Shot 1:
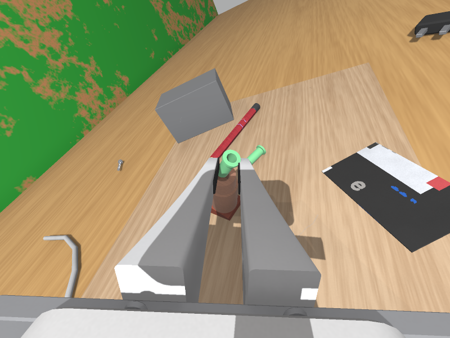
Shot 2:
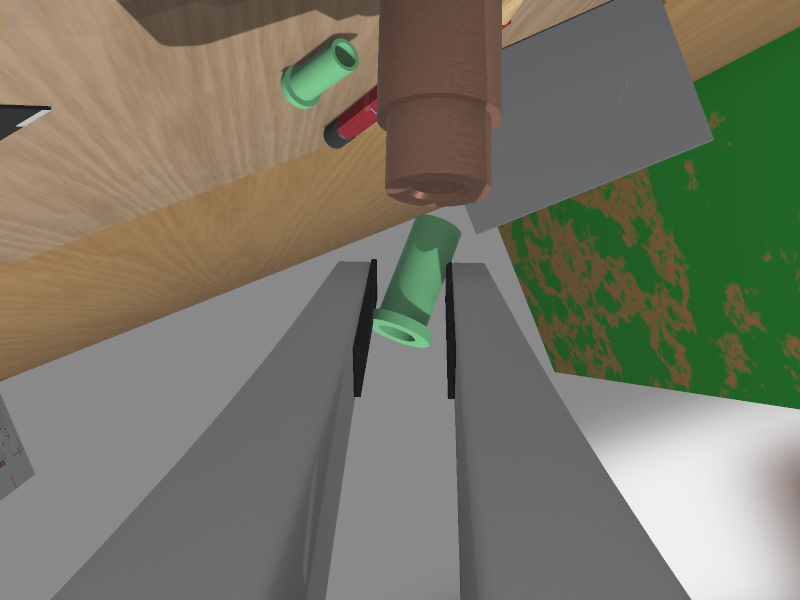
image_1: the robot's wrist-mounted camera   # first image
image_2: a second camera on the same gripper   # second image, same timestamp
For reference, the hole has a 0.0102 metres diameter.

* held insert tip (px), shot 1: (222, 171)
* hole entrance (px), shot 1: (222, 174)
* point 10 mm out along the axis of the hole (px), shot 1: (222, 167)
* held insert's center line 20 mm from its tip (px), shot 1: (230, 159)
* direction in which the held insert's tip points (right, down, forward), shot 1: [-0.30, 0.42, 0.86]
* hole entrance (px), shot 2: (438, 190)
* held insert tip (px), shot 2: (438, 226)
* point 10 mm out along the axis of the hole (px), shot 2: (437, 241)
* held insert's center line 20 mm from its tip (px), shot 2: (400, 324)
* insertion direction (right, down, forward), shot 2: [0.02, -0.98, 0.18]
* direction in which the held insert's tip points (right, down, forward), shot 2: [0.35, -0.90, 0.27]
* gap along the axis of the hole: 7.8 mm
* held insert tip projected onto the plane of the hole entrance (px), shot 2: (438, 186)
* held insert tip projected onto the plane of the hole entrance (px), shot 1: (222, 177)
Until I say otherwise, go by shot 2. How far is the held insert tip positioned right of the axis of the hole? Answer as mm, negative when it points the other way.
0.1
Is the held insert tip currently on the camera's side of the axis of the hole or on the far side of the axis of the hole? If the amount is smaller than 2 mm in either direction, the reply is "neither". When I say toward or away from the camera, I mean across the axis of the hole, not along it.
camera's side
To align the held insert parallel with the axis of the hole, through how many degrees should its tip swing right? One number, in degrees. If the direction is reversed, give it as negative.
-19
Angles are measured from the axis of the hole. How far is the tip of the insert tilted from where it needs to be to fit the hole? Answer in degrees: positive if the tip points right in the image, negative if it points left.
+19°
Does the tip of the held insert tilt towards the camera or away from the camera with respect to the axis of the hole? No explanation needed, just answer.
away
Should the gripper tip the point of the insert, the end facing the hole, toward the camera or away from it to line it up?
Toward the camera
